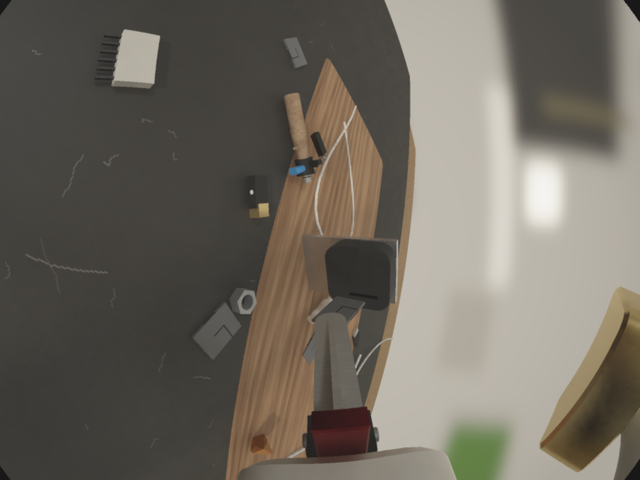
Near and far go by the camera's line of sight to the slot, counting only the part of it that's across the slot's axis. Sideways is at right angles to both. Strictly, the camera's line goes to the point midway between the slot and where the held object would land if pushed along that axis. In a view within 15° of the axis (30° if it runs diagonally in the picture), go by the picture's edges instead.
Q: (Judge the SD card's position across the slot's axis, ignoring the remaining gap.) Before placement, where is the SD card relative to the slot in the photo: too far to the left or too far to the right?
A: It's too far to the left.
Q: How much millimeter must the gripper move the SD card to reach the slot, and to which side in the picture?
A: 5.7 mm to the right
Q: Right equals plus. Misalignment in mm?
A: -5.7 mm
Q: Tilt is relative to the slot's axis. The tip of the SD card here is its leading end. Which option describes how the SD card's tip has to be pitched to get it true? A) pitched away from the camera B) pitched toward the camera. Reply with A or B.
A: A
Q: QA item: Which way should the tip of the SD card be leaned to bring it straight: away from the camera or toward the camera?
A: The tip should be leaned 7° away from the camera.
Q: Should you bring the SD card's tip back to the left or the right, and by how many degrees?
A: The left, 4°
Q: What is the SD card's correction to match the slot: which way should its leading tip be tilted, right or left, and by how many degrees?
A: Left, 4 degrees
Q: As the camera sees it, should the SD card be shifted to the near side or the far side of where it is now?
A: the far side
